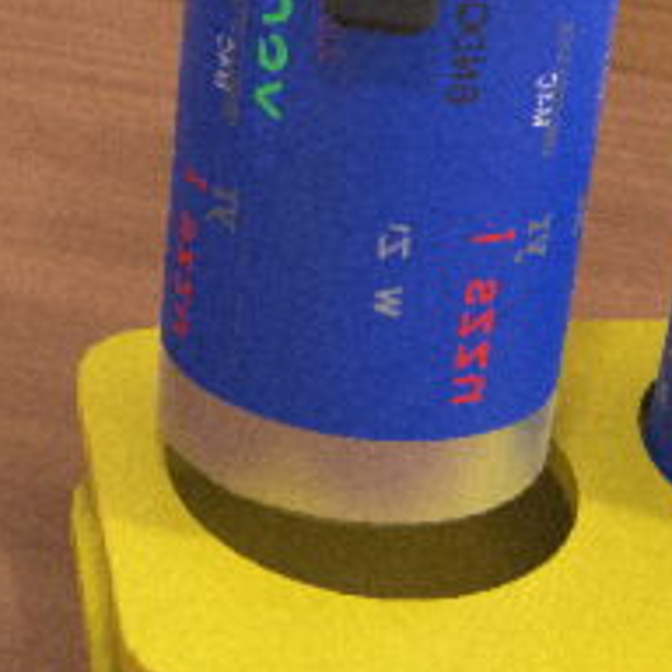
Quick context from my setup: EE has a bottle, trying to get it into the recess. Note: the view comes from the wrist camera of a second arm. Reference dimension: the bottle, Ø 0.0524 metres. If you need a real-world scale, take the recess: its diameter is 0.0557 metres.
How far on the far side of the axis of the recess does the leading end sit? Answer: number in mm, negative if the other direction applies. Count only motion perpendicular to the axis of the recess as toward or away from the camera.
0.8

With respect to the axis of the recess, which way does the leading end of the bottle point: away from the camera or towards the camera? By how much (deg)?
towards, 6 deg

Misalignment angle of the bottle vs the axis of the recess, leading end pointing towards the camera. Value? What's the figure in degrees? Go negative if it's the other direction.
6

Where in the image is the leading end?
(346, 432)

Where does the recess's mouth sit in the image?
(369, 465)

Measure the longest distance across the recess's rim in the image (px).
417 px

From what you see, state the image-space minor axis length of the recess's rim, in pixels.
240 px

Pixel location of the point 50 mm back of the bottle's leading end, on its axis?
(386, 83)

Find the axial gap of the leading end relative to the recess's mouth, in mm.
4.2 mm

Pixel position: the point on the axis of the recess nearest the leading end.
(372, 439)

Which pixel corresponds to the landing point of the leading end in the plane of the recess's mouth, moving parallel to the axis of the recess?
(343, 457)

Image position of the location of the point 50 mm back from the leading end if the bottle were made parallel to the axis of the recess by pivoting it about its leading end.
(387, 99)
